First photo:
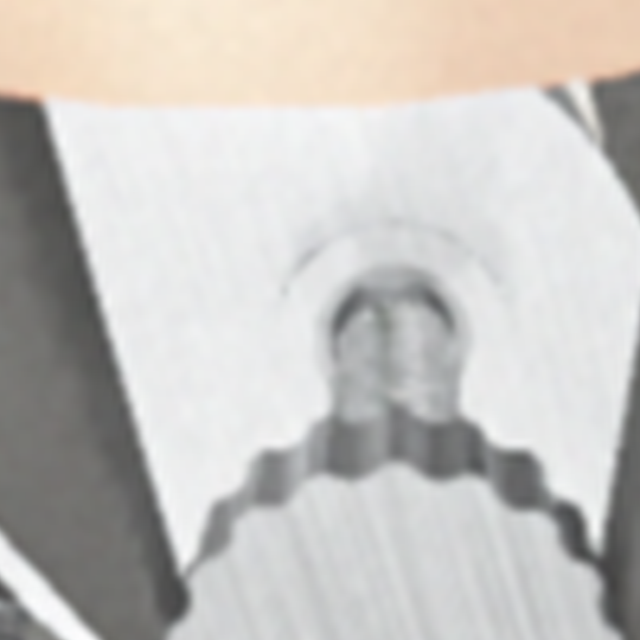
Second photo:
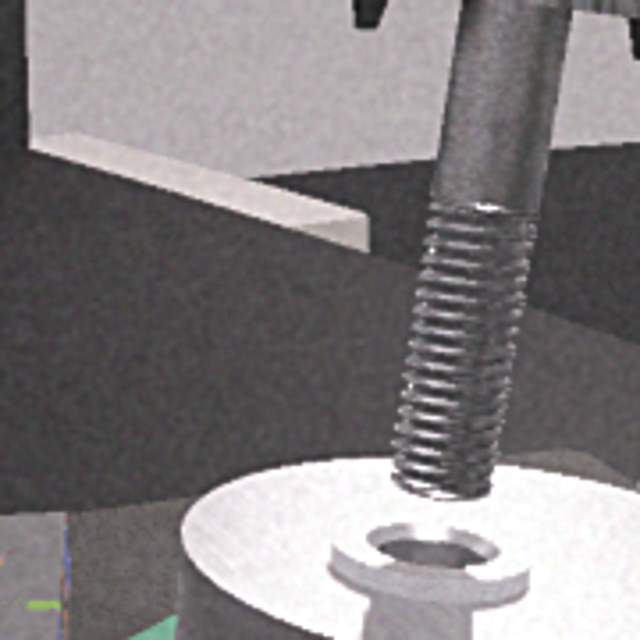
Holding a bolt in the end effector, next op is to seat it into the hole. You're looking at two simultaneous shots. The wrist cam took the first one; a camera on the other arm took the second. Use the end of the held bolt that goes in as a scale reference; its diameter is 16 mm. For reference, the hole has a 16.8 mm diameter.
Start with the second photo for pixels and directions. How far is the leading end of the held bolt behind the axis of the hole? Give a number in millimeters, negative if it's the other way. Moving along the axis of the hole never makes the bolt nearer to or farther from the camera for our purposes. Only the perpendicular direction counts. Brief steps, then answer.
The second photo: tip at [440, 486], hole at [433, 544]
The first photo: tip at [395, 359], hole at [392, 342]
Let g be the gap along the axis, d the offset away from the second photo's camera, and s the offset to the right in the second photo
s ≈ 0.0 mm
In the second photo it looks 8.7 mm out along the axis: 0.95 g + 0.32 d = 8.7
In the first photo it looks 2.2 mm out along the axis: 0.32 g + 0.91 d - 0.27 s = 2.2
Solving: g = 9.5 mm, d = -0.9 mm
So: -0.9
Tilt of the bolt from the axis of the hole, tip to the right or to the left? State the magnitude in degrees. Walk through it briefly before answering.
Tip at [440, 486]
50 mm back along its center line: [492, 155]
If it were straight, that would be at [481, 153]
The difference has a component of 11.6 px to the right
At about 7.1 px/mm, that's 11.6 / 7.1 = 1.6 mm
Its back end leans asin(1.6 / 50) = 2° that way, so its tip points to the left
So: 2° left
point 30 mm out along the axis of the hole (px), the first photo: [398, 424]
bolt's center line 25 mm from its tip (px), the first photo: [395, 427]
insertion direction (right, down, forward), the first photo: [0.01, -0.46, 0.89]
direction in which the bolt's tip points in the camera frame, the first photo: [0.04, -0.44, 0.90]
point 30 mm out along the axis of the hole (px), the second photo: [456, 351]
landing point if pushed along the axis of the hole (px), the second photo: [433, 546]
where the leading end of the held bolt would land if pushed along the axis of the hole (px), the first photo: [393, 336]
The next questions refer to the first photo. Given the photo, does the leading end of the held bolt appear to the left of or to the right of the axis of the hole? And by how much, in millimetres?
0.2 mm right
